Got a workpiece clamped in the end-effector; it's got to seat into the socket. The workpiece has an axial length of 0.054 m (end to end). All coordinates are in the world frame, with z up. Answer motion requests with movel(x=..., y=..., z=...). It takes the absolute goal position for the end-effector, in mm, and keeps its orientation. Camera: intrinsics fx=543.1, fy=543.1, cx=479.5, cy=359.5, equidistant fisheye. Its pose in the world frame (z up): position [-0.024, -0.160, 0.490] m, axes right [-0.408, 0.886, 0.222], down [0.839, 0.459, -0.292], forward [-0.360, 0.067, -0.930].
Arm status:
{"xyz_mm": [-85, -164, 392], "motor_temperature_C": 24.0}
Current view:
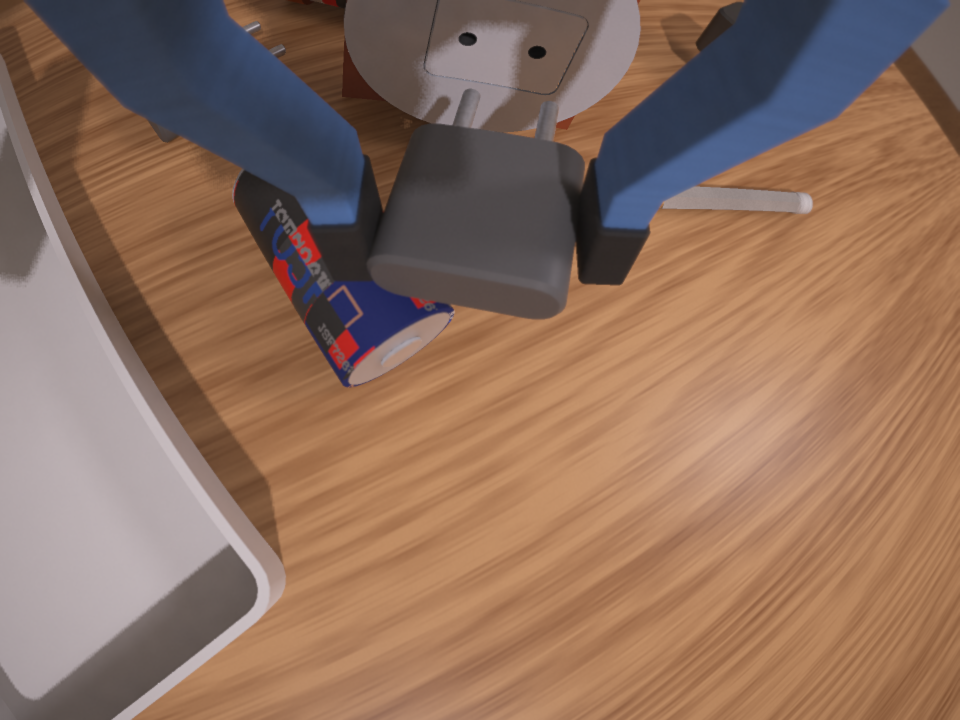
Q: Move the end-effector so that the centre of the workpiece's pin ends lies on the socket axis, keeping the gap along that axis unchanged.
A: movel(x=-84, y=-165, z=391)
